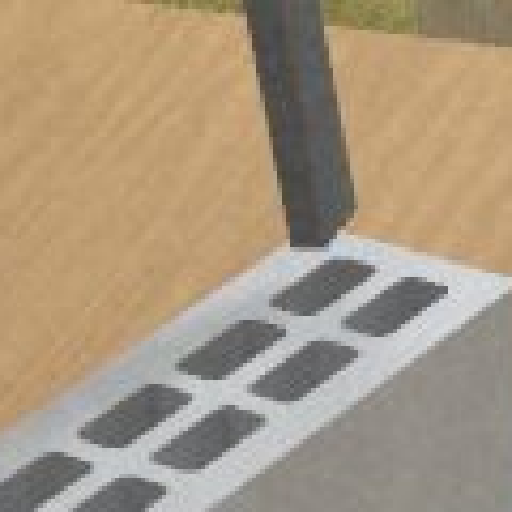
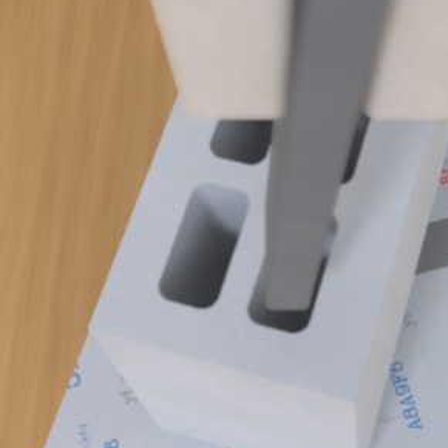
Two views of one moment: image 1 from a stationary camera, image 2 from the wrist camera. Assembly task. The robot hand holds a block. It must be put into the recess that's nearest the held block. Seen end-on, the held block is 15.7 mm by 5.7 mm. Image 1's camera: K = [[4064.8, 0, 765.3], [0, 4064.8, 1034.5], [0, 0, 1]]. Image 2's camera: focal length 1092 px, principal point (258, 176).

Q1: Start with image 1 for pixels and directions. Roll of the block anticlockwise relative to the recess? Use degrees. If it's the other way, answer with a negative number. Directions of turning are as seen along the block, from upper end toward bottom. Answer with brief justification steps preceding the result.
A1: Across its bottom, its midline runs from (307, 229) to (342, 229)
Matched to the recess, that would run from (309, 227) to (340, 231)
So it's rolled about 17° anticlockwise
So: 17
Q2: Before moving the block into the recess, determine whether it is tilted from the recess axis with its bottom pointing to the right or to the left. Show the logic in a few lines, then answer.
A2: Bottom at (324, 229)
30 mm back along its center line: (288, 38)
If it were straight, that would be at (309, 42)
The difference has a component of 21.0 px to the left
At about 6.84 px/mm, that's 21.0 / 6.84 = 3.1 mm
Its upper end leans asin(3.1 / 30) = 6° that way, so its bottom points to the right
So: right
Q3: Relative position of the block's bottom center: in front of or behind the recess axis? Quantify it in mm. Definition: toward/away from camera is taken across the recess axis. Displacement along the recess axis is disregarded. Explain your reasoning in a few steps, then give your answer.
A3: Image 1: bottom at (324, 229), recess at (323, 286)
Image 2: bottom at (286, 252), recess at (293, 266)
Let g be the gap along the axis, d the offset away from image 1's camera, and s the offset to the right in image 1
s ≈ 0.9 mm
In image 1 it looks 8.4 mm out along the axis: 0.89 g + 0.45 d = 8.4
In image 2 it looks 2.0 mm out along the axis: 0.37 g - 0.91 d - 0.2 s = 2.0
Solving: g = 8.8 mm, d = 1.2 mm
So: behind, 1.2 mm
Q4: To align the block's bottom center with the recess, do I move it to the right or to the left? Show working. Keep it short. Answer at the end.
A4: Bottom at (324, 229), recess at (323, 286)
Gap along the axis ≈ 8.8 mm
Pushed straight in, it lands at (329, 282)
Its miss has a component of 5.8 px to the right
Scale that way ≈ 6.6 px/mm
Offset = 5.8 / 6.6 = 0.9 mm
So: left
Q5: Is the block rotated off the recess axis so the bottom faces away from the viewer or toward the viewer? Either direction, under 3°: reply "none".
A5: toward
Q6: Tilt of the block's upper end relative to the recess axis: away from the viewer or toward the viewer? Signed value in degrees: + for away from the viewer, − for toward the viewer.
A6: 5
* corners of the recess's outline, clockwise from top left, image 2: (282, 200), (342, 214), (305, 337), (242, 320)
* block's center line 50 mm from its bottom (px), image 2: (318, 66)
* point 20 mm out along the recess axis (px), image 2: (283, 207)
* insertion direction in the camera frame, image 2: [0.09, 0.44, 0.89]
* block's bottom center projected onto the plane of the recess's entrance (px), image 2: (290, 276)
